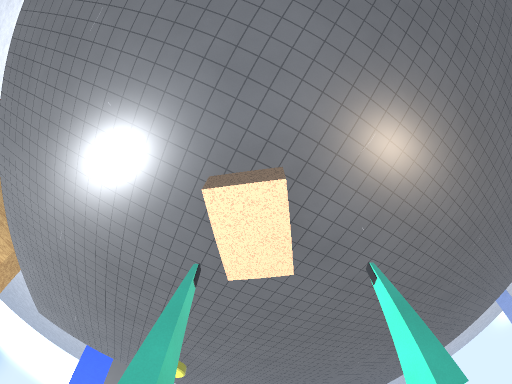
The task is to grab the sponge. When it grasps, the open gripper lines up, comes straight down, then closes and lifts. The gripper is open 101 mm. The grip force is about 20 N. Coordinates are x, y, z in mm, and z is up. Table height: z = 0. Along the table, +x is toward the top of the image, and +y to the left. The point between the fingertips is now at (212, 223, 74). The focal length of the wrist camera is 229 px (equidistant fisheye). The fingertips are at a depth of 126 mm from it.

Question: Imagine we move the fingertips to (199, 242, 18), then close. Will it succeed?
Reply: Yes.

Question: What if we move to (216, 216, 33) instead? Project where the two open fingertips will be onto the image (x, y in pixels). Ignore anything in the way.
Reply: (220, 224) and (355, 225)

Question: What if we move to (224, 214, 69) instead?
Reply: (213, 246) and (380, 245)

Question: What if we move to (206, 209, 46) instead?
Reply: (229, 247) and (367, 245)

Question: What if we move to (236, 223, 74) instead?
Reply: (194, 234) and (377, 234)

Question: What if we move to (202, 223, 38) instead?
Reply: (212, 243) and (346, 243)

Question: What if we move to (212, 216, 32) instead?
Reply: (221, 228) and (354, 228)
